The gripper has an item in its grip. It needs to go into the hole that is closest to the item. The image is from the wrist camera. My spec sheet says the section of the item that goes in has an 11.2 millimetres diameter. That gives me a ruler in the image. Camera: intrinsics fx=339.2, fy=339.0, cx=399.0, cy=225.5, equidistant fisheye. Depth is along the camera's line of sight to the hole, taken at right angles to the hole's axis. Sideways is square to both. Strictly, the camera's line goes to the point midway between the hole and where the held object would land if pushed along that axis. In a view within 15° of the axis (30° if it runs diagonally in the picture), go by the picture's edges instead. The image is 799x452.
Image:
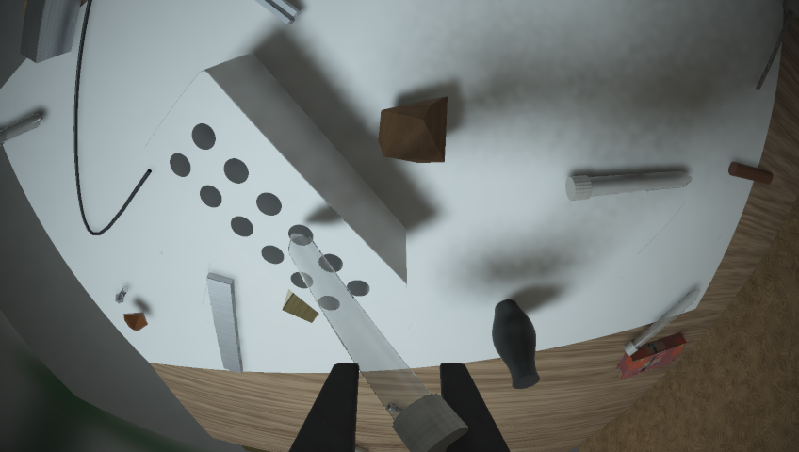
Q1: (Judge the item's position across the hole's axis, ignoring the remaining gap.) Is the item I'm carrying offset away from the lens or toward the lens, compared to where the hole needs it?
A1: It's offset toward the lens.

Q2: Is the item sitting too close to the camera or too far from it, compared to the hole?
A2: Too close

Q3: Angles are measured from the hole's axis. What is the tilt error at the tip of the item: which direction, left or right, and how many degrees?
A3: Left, 27°

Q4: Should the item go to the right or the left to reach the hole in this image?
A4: The right

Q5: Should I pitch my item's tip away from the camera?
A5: No.
